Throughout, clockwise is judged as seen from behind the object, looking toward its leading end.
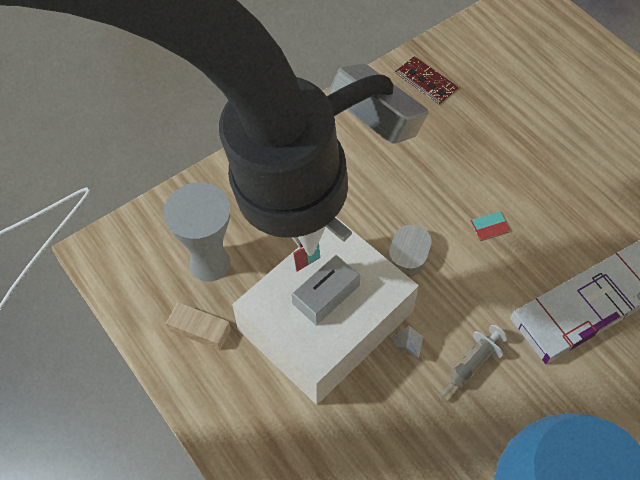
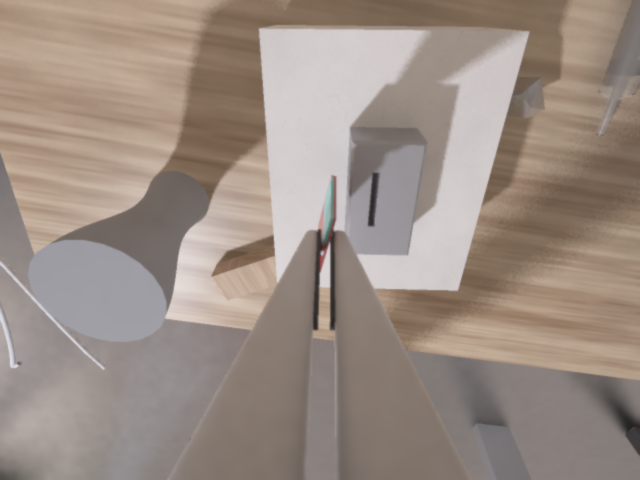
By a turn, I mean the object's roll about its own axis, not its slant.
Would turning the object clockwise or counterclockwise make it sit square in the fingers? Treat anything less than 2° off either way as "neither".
Counterclockwise
